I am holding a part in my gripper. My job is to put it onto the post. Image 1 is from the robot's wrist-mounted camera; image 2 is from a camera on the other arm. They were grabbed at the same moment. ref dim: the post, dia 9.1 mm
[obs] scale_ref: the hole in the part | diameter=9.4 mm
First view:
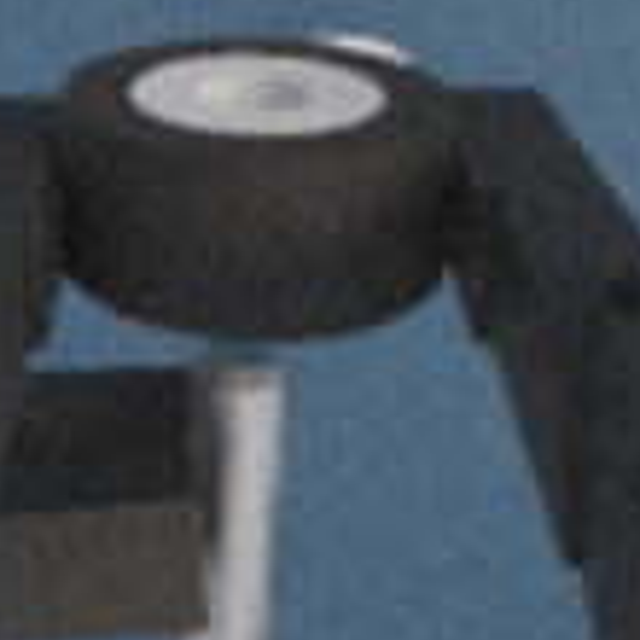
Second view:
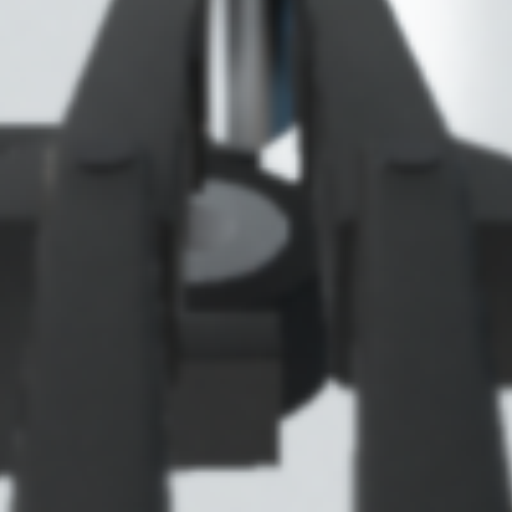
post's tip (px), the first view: (240, 353)
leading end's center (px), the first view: (251, 262)
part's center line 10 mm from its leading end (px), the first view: (254, 150)
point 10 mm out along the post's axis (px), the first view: (248, 249)
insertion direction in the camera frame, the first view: [-0.05, 0.96, 0.27]
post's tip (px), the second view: (250, 136)
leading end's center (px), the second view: (192, 227)
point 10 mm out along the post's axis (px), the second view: (250, 216)
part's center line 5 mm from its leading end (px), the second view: (193, 267)
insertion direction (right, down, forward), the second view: [-0.02, -0.92, -0.39]
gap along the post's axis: 11.4 mm
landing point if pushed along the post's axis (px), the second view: (190, 136)
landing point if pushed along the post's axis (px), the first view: (242, 385)
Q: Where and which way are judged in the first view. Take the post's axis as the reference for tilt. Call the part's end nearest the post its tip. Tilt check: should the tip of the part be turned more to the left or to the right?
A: left
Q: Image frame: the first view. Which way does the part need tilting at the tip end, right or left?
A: Left
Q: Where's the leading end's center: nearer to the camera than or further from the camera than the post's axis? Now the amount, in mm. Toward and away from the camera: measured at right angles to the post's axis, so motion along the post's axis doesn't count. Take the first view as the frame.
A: 6.2 mm nearer
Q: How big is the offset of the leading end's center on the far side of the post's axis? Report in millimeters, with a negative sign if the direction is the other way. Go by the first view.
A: -6.2
